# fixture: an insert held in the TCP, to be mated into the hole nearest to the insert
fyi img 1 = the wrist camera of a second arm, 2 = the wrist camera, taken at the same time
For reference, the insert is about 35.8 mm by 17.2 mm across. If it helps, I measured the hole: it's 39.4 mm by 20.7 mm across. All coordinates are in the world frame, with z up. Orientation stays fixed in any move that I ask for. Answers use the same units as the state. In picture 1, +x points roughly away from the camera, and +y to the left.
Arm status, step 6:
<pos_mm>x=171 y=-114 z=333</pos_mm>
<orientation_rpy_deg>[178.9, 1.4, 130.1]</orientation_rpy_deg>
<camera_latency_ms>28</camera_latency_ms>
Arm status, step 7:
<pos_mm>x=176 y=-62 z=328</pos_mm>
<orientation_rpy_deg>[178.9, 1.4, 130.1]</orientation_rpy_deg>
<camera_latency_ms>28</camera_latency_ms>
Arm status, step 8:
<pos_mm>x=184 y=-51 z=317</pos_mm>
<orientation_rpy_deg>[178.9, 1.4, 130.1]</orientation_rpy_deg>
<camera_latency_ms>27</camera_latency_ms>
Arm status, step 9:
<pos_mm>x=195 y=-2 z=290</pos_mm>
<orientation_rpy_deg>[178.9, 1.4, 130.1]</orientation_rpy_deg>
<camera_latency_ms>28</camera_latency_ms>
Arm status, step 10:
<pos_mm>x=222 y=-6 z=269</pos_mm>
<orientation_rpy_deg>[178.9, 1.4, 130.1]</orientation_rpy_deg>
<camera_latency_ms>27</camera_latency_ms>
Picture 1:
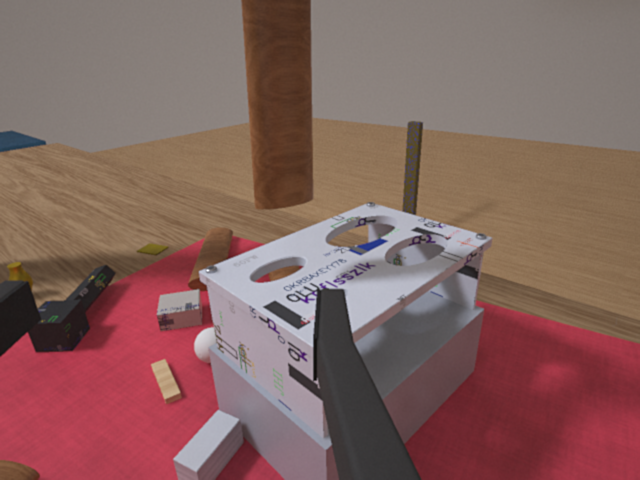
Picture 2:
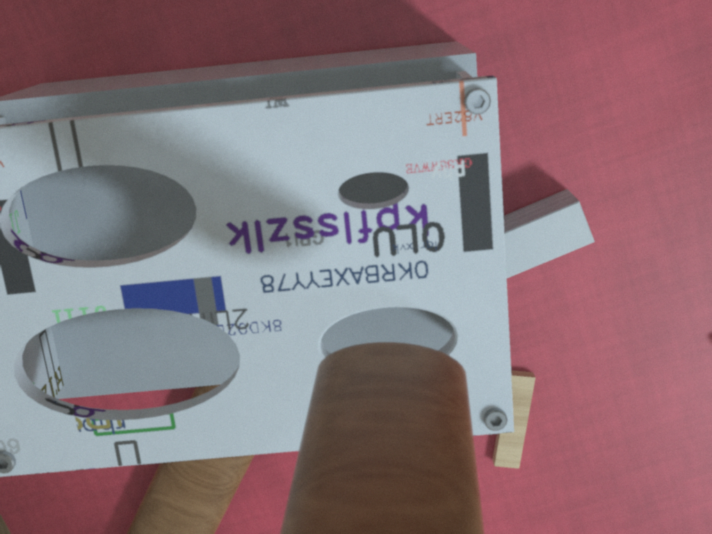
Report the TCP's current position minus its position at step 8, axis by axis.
x=38 y=45 z=-48
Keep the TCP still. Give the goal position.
x=222 y=-6 z=269
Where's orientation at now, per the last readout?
[178.9, 1.4, 130.1]
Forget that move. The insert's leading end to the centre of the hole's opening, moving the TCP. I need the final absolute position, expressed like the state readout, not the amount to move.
x=229 y=1 z=225
